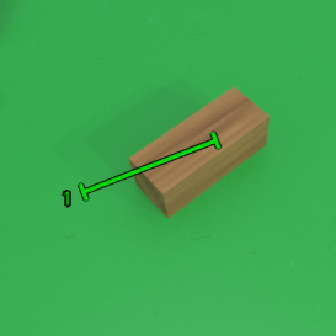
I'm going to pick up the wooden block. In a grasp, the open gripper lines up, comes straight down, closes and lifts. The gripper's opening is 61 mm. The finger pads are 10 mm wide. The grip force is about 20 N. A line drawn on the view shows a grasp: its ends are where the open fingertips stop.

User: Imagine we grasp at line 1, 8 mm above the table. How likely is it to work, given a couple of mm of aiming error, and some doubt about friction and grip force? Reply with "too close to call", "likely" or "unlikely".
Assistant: unlikely
